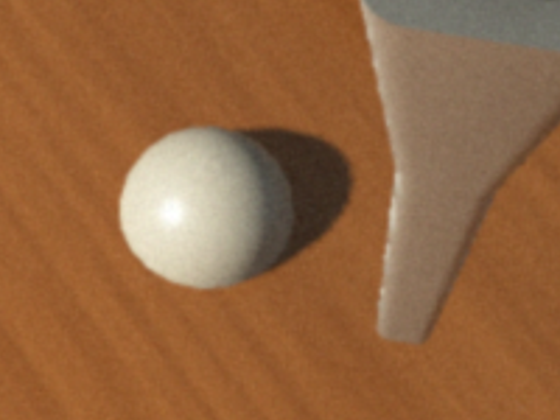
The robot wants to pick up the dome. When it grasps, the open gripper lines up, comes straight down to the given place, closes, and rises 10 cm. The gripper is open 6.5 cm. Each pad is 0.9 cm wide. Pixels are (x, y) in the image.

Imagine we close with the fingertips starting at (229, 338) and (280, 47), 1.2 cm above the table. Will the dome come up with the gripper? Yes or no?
No
